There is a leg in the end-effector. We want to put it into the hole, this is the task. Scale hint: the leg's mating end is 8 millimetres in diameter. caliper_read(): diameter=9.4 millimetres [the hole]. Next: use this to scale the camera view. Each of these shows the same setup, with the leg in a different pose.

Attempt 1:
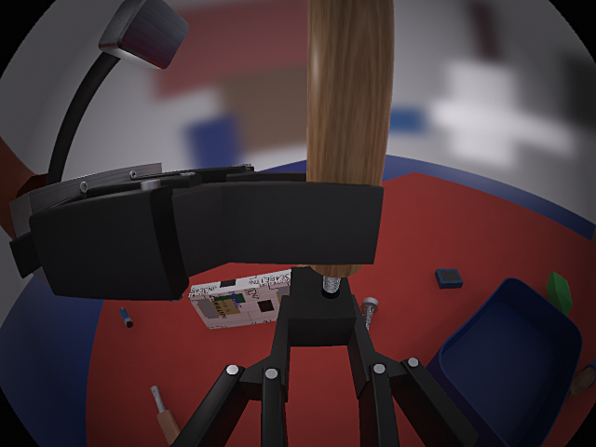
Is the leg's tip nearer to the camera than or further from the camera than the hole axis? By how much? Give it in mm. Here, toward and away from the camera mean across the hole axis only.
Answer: 2 mm further
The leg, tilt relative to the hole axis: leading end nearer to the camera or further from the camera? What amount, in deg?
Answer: 10.9 degrees further
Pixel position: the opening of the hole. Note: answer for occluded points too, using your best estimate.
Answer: (330, 291)

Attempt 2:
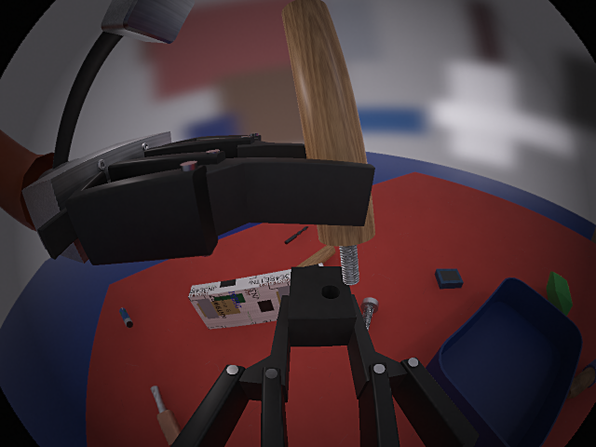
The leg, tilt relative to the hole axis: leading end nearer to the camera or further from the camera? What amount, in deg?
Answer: 8.5 degrees nearer
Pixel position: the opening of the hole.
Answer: (330, 291)
